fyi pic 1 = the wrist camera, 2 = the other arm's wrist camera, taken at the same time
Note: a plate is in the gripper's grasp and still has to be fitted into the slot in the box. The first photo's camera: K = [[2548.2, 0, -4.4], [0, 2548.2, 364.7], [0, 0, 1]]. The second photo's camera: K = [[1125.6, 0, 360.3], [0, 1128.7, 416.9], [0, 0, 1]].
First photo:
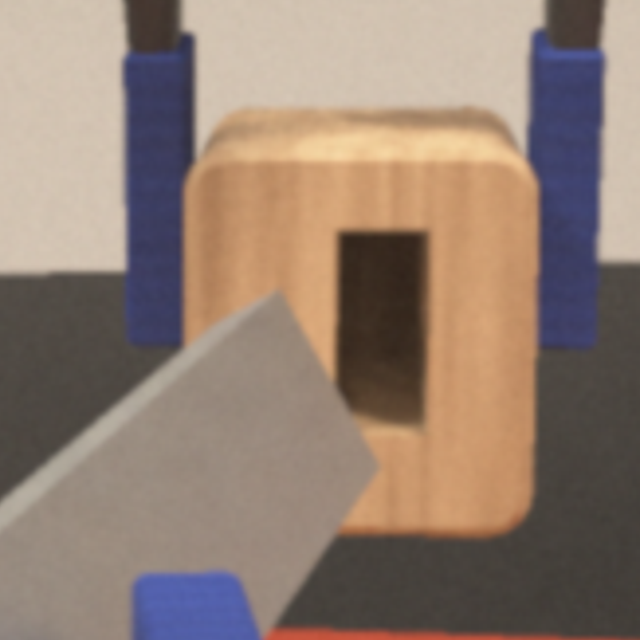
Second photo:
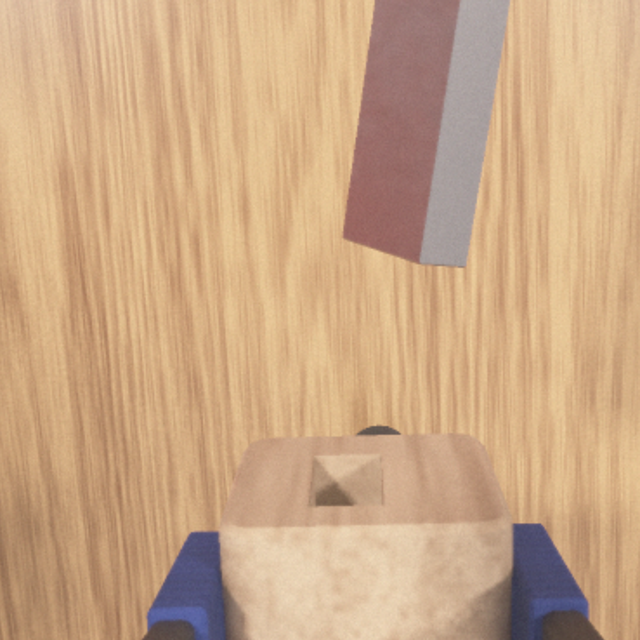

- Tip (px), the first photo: x=298, y=394
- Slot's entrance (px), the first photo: x=381, y=333
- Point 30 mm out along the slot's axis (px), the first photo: x=384, y=405
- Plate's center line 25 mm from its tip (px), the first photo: x=230, y=469
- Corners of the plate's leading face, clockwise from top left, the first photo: x=216, y=322, x=280, y=287, x=381, y=466, x=316, y=499
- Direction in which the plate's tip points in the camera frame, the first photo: [0.30, -0.20, 0.93]
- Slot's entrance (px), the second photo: x=346, y=478
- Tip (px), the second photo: x=401, y=253
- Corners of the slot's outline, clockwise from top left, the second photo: x=314, y=455, x=380, y=454, x=384, y=504, x=307, y=506
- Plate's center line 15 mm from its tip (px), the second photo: x=422, y=112
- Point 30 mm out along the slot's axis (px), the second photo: x=339, y=216
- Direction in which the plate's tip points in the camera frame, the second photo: [-0.14, 0.96, 0.25]
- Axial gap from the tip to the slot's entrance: 26 mm
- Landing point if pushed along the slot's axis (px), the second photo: x=404, y=477
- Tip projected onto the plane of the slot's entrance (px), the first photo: x=305, y=333

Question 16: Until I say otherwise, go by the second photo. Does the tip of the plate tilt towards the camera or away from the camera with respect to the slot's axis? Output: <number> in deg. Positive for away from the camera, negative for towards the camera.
-0.5

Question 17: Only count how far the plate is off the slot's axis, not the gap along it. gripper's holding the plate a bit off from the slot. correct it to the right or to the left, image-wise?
to the left

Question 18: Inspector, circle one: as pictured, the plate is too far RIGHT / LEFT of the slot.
Right

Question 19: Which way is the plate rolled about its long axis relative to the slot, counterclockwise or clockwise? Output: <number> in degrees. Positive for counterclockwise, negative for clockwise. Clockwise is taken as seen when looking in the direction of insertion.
30.1

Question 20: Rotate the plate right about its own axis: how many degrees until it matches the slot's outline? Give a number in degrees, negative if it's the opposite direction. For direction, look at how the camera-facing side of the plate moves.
-30.1

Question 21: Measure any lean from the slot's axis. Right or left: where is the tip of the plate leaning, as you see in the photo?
left

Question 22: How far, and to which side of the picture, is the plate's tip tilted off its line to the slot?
9.6° to the left

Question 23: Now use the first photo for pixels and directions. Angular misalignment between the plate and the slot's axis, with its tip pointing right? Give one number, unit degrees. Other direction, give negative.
9.6

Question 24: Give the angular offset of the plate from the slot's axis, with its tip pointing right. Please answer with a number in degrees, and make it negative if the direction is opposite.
9.6
